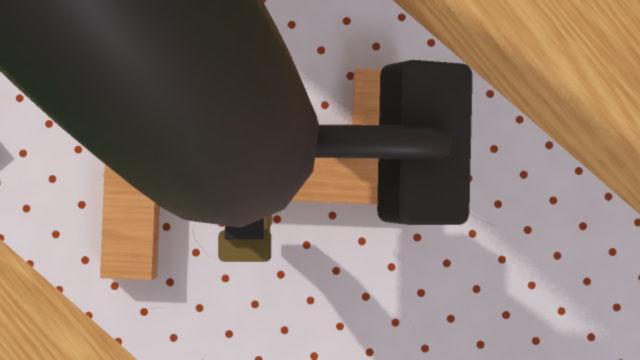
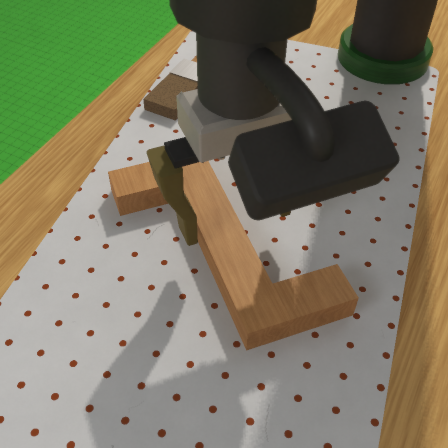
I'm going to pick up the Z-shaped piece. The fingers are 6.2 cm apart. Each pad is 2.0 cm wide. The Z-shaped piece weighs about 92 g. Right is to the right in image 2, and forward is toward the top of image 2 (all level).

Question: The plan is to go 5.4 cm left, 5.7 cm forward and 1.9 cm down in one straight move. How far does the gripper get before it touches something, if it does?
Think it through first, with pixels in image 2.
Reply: Path of the gripper's tip: (235, 219) to (164, 181)
Height above the table: 2.7 cm to 0.8 cm
After 5.2 cm, a finger hits the Z-shaped piece at (141, 191).
Answer: About 5.2 cm
